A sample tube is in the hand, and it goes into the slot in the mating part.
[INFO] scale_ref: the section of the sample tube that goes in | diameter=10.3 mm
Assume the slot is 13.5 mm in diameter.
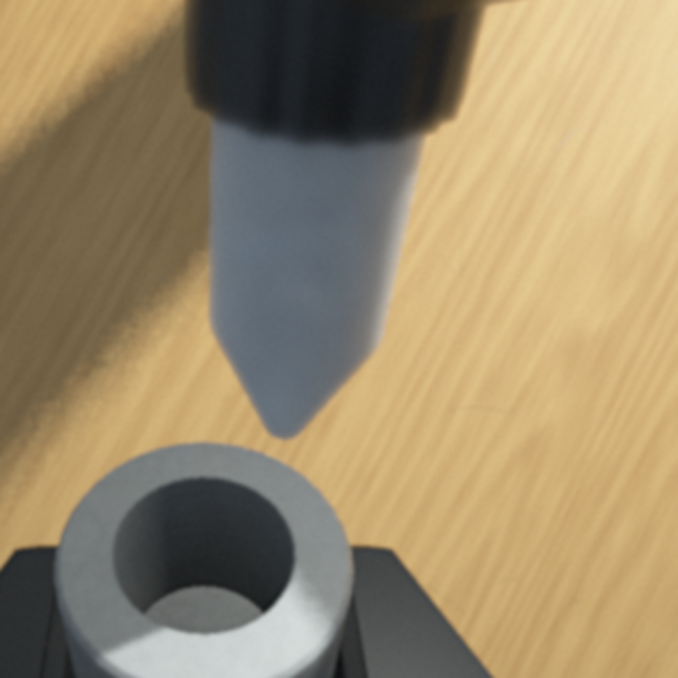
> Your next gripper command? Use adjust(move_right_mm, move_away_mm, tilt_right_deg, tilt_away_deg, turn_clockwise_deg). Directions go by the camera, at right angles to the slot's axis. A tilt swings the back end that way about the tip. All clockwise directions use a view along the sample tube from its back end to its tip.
adjust(-5.1, -3.4, -1, 1, 0)
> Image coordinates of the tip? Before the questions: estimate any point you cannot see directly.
(283, 425)
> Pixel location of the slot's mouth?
(203, 548)
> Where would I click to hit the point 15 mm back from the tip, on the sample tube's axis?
(304, 236)
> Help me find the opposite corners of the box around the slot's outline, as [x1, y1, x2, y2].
[112, 477, 295, 634]
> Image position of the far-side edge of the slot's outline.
(210, 477)
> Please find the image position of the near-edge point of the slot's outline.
(195, 634)
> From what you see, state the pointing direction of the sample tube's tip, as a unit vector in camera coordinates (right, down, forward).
[-0.01, 0.77, 0.64]
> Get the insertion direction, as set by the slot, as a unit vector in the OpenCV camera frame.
[0.00, 0.77, 0.63]
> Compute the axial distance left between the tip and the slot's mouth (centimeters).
0.99 cm
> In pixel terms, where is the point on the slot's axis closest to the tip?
(203, 458)
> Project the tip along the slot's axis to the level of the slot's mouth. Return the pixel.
(274, 515)
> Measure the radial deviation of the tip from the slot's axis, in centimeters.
0.61 cm
